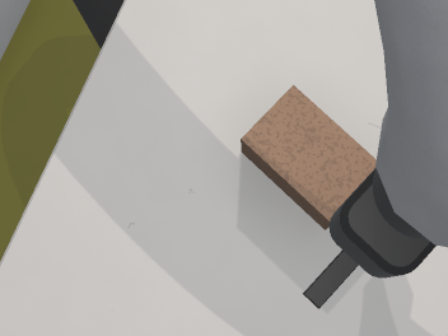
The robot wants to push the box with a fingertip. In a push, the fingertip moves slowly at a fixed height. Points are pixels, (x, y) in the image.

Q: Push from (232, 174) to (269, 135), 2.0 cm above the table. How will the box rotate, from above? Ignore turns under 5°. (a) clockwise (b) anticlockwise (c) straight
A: a
